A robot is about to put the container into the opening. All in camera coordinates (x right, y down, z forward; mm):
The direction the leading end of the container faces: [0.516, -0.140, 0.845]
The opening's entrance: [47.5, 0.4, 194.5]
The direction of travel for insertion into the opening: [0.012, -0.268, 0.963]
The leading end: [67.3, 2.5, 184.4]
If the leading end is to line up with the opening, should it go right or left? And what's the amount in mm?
Left, 19.9 mm

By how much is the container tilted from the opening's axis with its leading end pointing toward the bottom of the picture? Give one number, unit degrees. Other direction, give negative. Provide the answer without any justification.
5

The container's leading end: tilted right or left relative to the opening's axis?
Right

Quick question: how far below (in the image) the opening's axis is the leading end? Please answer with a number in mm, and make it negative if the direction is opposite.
-0.7
